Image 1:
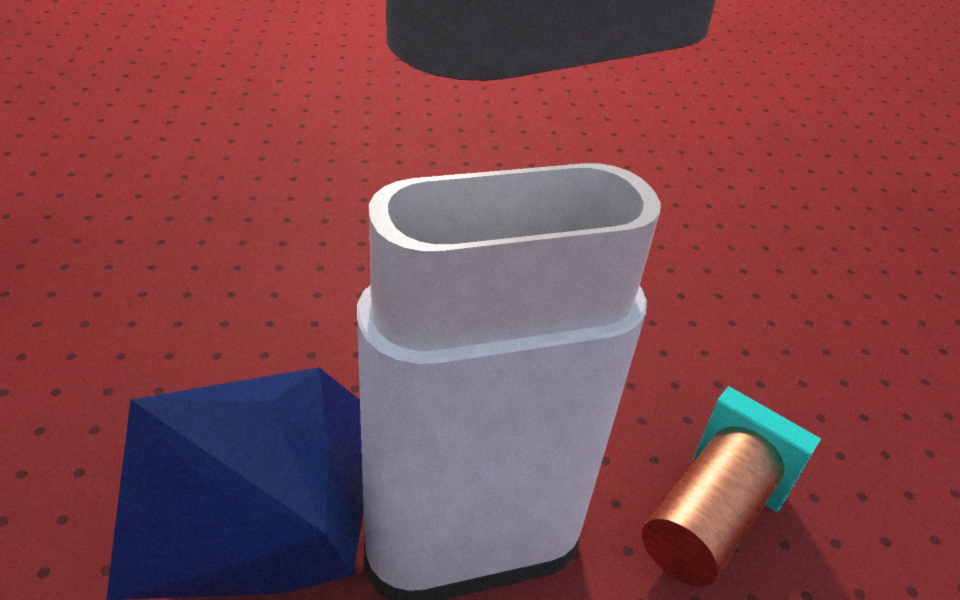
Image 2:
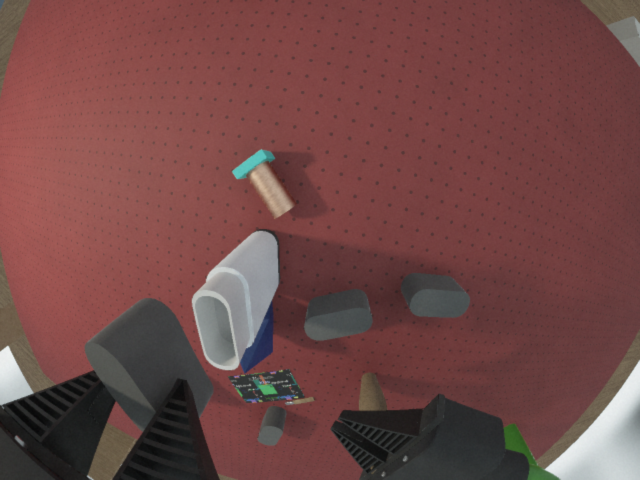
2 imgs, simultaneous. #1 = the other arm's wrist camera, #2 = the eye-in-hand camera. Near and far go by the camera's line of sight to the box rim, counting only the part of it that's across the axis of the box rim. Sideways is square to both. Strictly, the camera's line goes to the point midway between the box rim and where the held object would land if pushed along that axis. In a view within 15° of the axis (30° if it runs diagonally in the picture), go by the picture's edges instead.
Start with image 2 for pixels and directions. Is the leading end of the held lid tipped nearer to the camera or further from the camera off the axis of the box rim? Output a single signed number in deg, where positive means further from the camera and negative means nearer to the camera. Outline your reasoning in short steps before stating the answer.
If it were straight, the held lid would be seen about 54° from end-on
It's seen about 55° from end-on
Its back end leans 55 - 54 = 1° further from the camera, so its leading end points nearer to the camera
Answer: -1
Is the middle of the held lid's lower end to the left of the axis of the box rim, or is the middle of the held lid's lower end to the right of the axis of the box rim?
Left
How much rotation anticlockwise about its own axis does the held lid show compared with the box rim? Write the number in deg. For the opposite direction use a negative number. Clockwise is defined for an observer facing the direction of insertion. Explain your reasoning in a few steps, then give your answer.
Across its leading end, its midline runs from (147, 297) to (200, 396)
Matched to the box rim, that would run from (158, 298) to (189, 394)
So it's rolled about 13° anticlockwise
Answer: 13
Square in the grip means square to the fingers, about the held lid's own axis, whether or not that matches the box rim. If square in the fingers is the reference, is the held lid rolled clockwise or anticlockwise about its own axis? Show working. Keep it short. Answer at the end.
Across its leading end, its midline runs from (147, 297) to (200, 396)
Square in the fingers, that would run from (158, 298) to (190, 394)
So it's rolled about 13° anticlockwise
Answer: Anticlockwise
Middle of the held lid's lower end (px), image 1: (554, 33)
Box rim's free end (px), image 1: (518, 203)
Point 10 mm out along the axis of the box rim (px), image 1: (525, 155)
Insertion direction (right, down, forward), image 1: [-0.08, 0.75, 0.66]
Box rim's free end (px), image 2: (215, 334)
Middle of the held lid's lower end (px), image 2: (174, 353)
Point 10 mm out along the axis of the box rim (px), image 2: (208, 345)
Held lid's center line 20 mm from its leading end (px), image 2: (151, 381)
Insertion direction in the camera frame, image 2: [0.05, -0.28, 0.96]
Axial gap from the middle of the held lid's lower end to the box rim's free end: 27.5 mm
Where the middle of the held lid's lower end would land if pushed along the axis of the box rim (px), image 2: (198, 322)
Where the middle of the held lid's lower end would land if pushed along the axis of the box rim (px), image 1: (534, 171)
